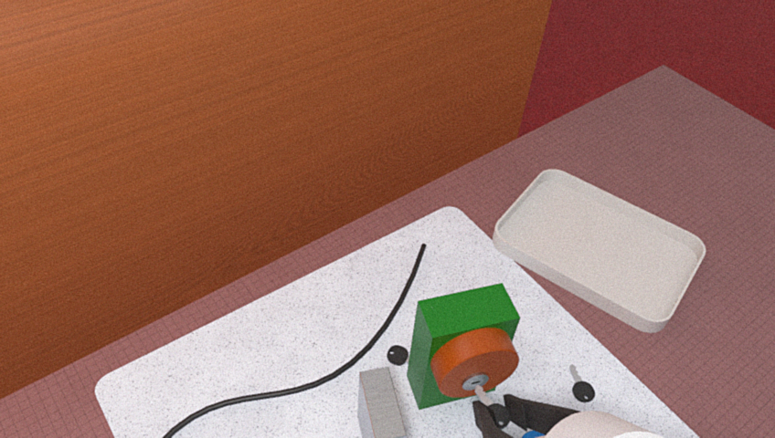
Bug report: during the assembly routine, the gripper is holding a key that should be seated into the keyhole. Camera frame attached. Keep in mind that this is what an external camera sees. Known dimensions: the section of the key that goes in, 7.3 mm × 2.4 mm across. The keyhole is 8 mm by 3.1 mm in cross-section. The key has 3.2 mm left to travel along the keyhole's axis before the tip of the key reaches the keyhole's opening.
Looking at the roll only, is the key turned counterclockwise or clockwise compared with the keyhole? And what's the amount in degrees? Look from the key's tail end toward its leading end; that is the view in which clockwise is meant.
Unclear from this view: probably between 33° clockwise and 19° counterclockwise. A closer look or another angle would help.
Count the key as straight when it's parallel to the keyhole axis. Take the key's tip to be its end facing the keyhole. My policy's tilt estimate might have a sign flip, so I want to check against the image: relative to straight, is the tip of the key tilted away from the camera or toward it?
The tip is tilted toward the camera.
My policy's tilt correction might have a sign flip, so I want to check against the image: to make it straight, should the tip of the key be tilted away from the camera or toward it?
The tip should be tilted away from the camera.
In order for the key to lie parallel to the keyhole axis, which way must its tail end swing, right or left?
left
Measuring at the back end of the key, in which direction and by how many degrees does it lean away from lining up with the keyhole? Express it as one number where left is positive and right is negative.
-9°
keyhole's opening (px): (475, 382)
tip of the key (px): (476, 386)
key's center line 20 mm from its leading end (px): (490, 406)
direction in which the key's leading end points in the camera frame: [-0.45, -0.68, 0.58]
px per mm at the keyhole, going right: 1.2
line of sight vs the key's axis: 71°
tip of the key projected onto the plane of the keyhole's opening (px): (475, 382)
